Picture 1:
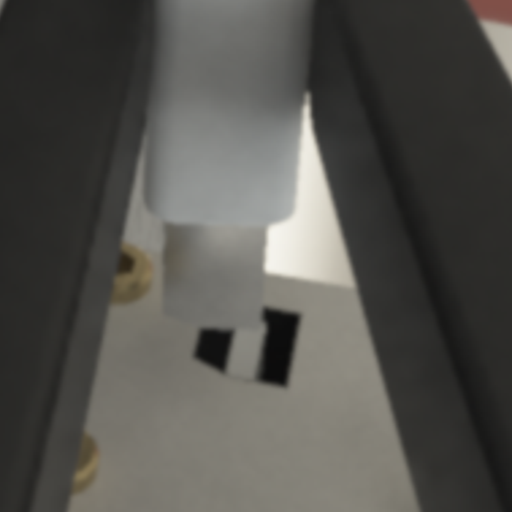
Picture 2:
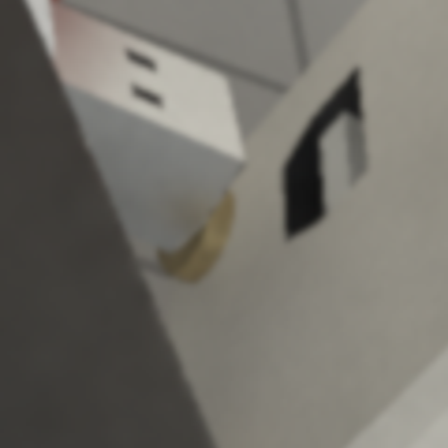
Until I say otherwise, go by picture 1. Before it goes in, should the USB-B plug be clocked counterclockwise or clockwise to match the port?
clockwise
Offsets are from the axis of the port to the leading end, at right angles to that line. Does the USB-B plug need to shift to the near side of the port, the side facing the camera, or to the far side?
far
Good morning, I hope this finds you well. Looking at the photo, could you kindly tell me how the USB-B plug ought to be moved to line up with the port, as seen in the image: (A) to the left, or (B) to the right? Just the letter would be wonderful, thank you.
B
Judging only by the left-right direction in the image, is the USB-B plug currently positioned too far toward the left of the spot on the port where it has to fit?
Yes
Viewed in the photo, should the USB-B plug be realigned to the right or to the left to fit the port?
Right
